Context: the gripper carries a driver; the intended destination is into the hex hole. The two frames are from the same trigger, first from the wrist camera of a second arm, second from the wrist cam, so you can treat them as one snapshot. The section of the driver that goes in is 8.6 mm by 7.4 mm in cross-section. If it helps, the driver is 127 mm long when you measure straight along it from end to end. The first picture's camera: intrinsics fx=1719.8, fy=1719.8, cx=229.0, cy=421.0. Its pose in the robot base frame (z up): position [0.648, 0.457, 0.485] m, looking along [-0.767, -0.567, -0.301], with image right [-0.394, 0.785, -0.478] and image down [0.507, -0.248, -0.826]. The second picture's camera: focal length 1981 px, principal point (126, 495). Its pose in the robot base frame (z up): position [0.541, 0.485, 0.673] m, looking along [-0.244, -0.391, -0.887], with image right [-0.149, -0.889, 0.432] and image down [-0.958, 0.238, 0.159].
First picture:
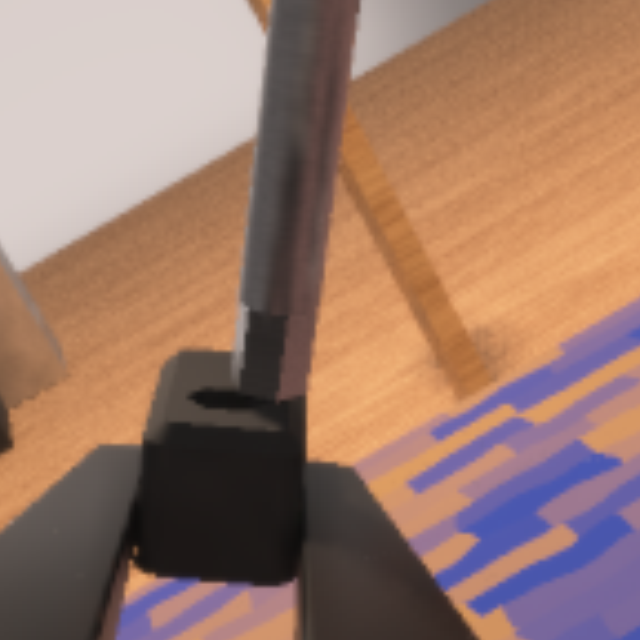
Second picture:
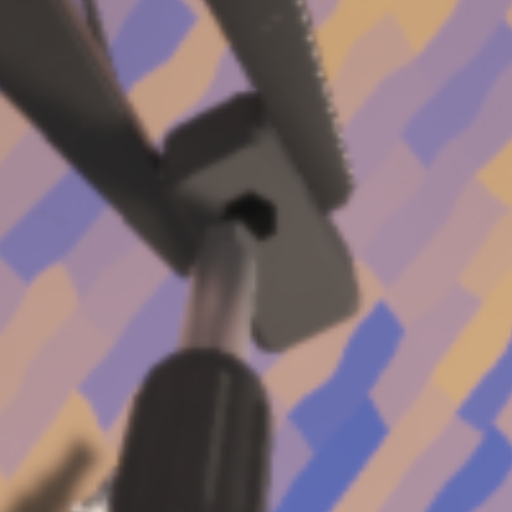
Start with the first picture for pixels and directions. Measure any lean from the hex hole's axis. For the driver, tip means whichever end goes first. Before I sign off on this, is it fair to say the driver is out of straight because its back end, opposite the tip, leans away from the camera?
No
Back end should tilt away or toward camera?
away
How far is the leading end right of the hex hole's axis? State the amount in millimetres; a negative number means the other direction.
4.3
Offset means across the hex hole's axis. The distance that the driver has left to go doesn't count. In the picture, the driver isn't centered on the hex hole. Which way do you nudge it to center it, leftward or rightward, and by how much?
Leftward, 4.3 mm
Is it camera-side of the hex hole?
No.
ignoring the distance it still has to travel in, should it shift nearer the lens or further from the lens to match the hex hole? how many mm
nearer the lens, 1.9 mm
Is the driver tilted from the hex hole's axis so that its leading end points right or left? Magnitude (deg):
left, 2°
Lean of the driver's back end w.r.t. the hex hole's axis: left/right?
right
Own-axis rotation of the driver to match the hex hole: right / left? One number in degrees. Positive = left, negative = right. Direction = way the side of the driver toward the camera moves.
-16
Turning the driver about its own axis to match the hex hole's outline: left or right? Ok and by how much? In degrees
right, 16°
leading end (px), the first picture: (268, 389)
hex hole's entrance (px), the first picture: (226, 399)
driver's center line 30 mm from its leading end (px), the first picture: (302, 111)
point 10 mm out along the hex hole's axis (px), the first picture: (234, 306)
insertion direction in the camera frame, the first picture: [-0.08, 0.95, 0.30]
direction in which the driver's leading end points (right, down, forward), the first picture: [-0.10, 0.90, 0.41]
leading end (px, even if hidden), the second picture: (228, 247)
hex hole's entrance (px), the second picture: (249, 219)
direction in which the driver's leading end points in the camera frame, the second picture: [0.10, -0.43, 0.90]
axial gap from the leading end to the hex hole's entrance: 1.0 mm
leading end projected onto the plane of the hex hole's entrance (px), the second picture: (228, 244)
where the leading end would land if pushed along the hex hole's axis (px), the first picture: (267, 397)
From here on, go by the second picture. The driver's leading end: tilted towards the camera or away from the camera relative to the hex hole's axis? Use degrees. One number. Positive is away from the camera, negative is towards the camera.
6
